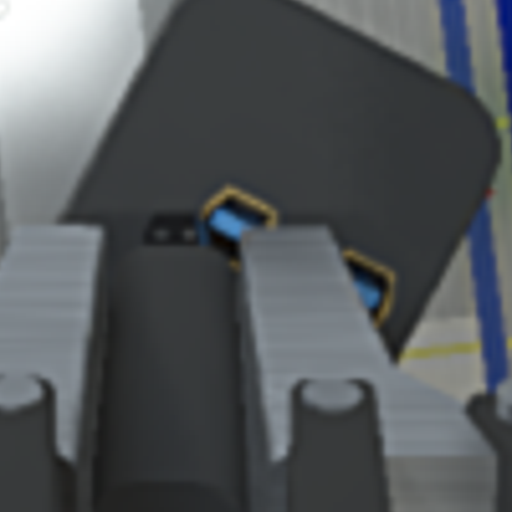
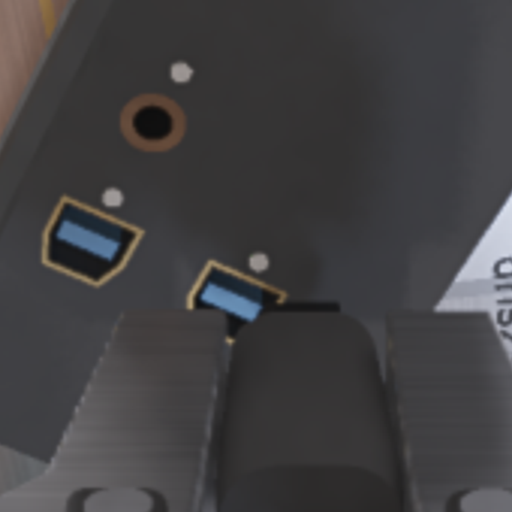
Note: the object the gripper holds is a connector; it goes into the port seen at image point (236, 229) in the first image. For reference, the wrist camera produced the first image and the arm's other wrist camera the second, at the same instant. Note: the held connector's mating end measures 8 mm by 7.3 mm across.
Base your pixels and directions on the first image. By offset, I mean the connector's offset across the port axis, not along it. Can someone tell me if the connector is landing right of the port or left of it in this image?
It's landing left of it.

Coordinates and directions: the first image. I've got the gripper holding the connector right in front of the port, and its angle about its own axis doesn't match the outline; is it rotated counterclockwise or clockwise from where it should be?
It's rotated 28° counterclockwise from where it should be.

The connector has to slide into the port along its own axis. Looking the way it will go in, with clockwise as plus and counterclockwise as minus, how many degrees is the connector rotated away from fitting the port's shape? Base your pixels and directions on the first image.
-28°

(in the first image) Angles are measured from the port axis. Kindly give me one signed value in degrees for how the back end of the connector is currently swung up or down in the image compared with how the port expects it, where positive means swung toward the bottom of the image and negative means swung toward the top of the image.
+20°

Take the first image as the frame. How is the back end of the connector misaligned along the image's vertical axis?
Tilted down
